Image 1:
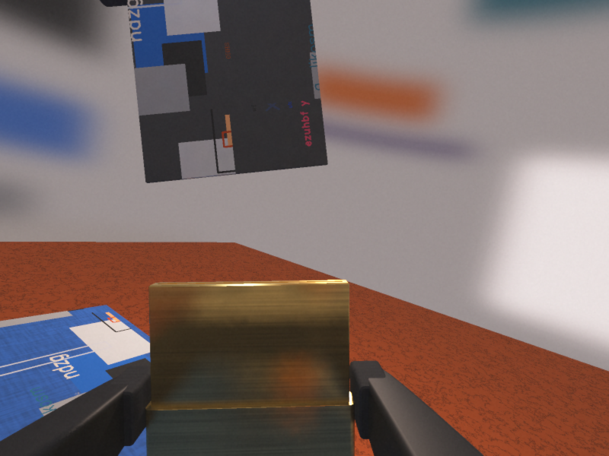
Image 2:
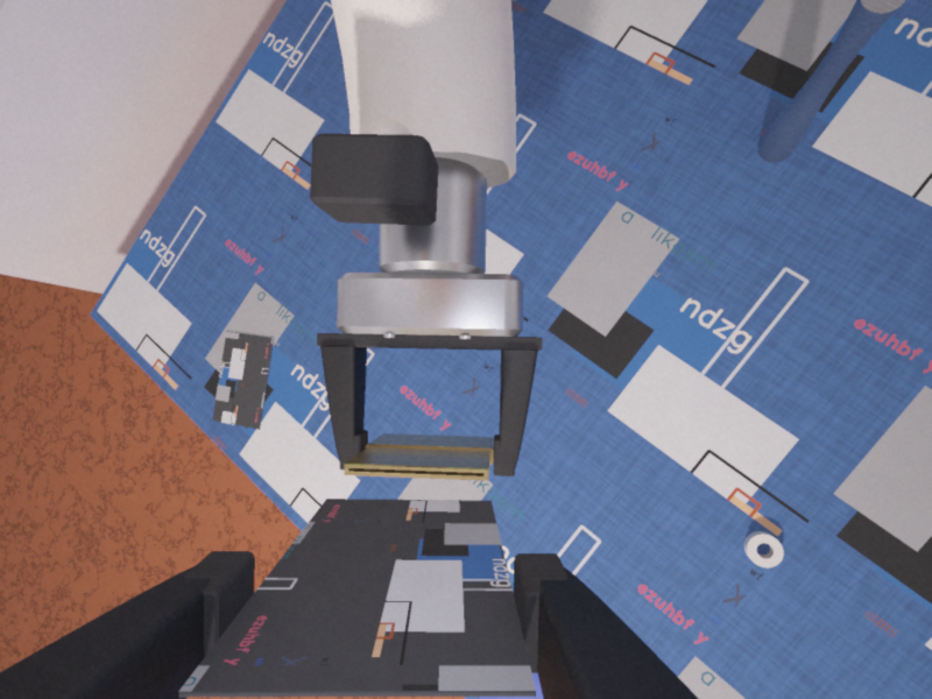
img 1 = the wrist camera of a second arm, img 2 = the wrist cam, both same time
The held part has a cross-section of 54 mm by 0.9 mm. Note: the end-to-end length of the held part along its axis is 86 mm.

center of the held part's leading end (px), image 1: (237, 173)
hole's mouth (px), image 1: (250, 282)
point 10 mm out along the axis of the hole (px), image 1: (250, 248)
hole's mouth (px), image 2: (415, 472)
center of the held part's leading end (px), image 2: (409, 500)
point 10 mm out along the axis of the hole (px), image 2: (410, 478)
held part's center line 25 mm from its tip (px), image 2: (401, 531)
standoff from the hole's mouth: 32.3 mm
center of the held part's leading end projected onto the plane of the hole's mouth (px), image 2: (424, 476)
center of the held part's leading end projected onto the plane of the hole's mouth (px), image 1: (239, 281)
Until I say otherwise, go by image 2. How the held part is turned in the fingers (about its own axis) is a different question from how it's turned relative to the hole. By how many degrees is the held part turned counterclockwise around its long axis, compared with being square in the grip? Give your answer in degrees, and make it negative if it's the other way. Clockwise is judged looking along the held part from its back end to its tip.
0
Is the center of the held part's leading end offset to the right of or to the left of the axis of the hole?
right
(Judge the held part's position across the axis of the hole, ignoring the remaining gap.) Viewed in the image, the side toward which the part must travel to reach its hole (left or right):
Left
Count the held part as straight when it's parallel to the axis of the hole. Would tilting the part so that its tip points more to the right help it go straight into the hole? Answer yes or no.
yes
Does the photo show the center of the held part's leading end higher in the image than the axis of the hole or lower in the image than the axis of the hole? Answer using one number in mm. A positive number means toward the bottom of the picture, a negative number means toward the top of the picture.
1.6
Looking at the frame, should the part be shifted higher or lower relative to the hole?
Higher
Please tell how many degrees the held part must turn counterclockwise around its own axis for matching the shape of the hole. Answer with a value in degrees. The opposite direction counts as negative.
0
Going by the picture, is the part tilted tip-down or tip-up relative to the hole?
tip-up
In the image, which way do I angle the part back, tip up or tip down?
Tip down
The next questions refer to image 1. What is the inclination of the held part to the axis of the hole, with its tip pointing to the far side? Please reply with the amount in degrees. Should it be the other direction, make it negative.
-3
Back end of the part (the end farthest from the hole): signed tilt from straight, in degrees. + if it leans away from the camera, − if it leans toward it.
3°
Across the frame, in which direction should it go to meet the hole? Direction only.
right
